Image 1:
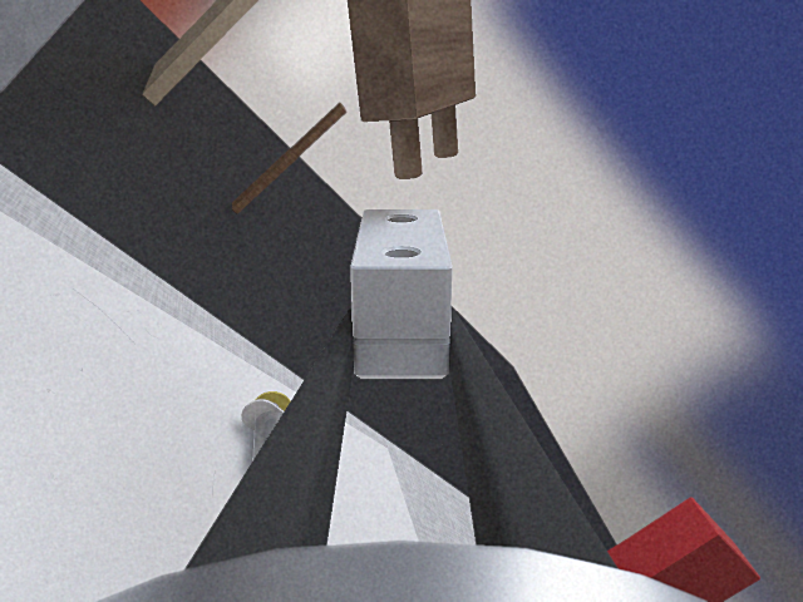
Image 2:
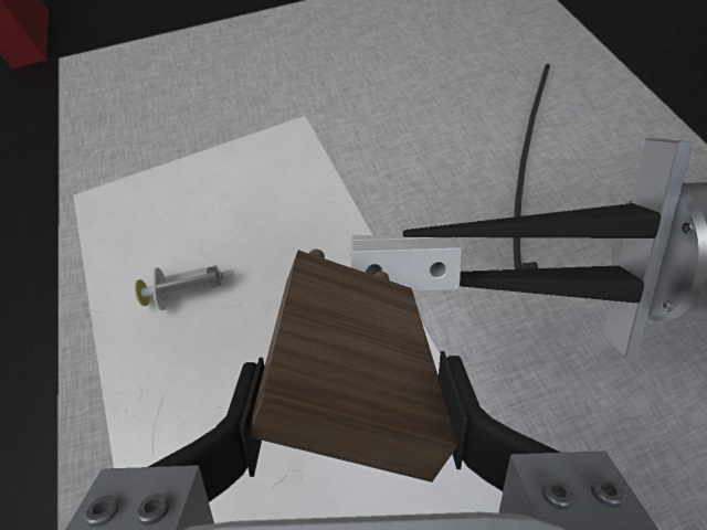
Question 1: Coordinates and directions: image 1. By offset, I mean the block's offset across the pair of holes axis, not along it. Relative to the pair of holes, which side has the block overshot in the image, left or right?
Right
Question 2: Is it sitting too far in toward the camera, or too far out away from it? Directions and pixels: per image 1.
Too far out away from it
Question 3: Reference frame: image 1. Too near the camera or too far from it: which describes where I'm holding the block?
Too far from it.
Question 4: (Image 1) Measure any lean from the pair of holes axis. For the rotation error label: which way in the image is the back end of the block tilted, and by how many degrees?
Left, 5°
